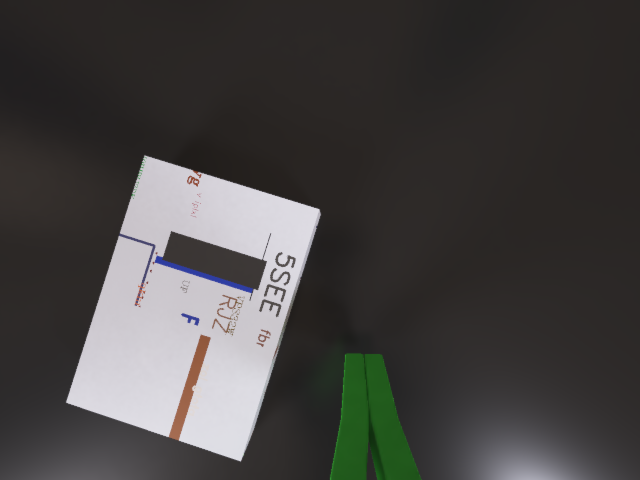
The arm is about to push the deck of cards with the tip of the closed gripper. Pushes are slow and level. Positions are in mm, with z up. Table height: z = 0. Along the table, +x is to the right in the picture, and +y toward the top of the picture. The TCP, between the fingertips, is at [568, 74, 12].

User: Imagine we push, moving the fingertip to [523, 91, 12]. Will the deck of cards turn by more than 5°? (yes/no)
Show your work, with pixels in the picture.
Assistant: The push goes from [362, 364] to [244, 318].
In the picture, it goes mostly left.
The center of mass is at [201, 302].
The push's line passes through the center of mass.
Pushing left, through the center of mass, slides it with almost no turn.
Answer: no
